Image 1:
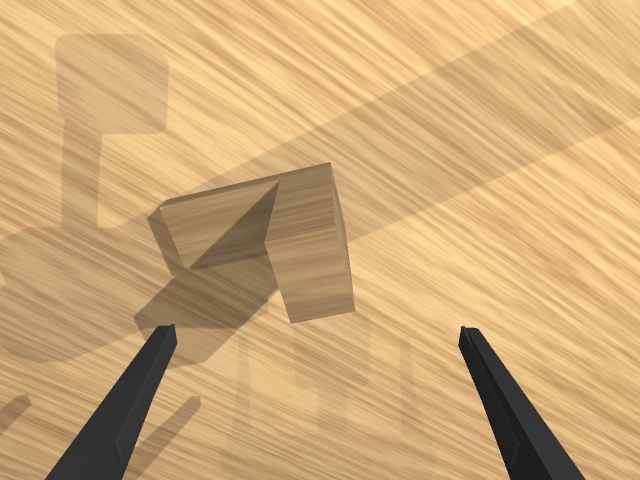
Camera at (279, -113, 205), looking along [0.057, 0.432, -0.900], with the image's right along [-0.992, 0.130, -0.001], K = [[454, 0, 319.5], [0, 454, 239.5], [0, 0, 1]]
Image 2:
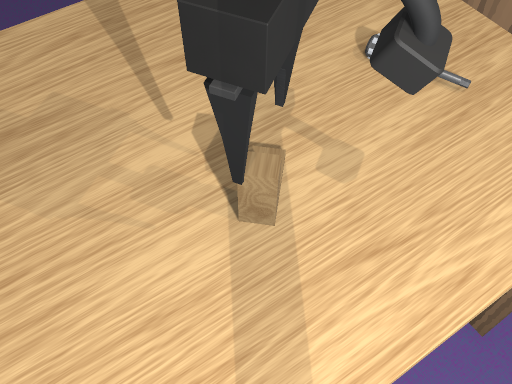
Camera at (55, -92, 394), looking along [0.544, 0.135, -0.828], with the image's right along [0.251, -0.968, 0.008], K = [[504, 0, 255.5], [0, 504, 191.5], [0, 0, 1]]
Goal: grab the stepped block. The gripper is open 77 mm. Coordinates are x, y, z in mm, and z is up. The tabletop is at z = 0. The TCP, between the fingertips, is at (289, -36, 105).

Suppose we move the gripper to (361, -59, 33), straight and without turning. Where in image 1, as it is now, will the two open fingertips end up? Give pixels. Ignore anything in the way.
(38, 196) and (230, 198)

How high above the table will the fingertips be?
33 mm

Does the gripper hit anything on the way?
Yes.

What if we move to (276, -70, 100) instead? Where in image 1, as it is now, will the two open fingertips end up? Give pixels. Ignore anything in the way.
(197, 207) and (508, 210)

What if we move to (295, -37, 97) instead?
(164, 317) and (431, 318)

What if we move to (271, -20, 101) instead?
(253, 363) and (517, 364)

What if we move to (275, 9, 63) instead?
(270, 355) and (465, 356)
